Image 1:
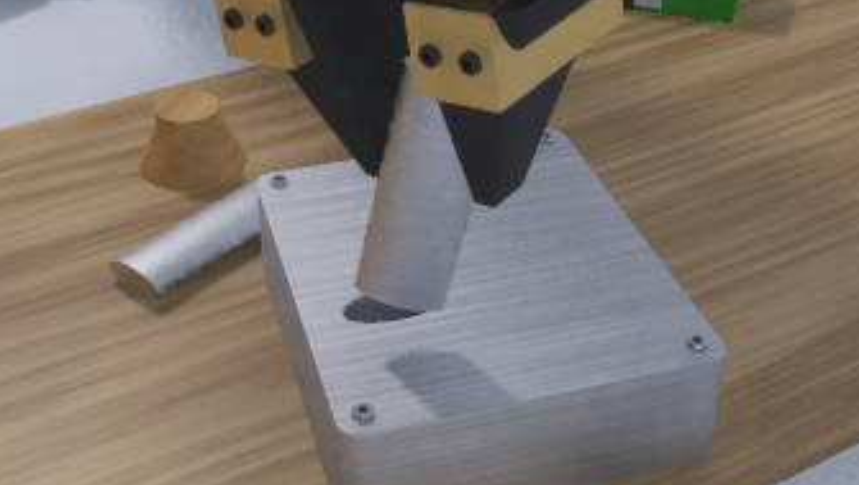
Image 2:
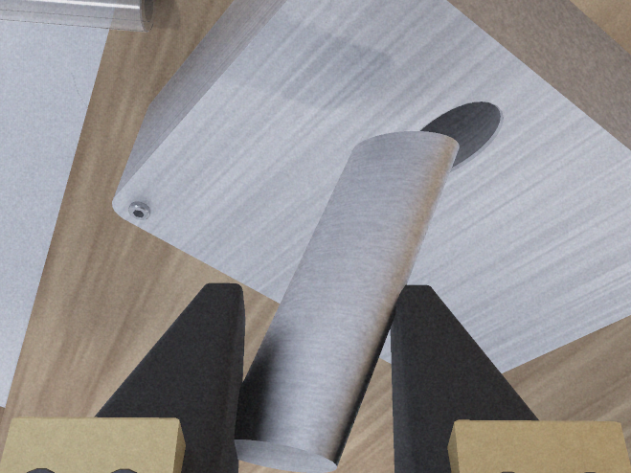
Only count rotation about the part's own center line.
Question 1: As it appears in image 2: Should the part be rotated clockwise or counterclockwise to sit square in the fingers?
Clockwise
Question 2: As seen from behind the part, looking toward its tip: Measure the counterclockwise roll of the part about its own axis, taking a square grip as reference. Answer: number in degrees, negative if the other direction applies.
29
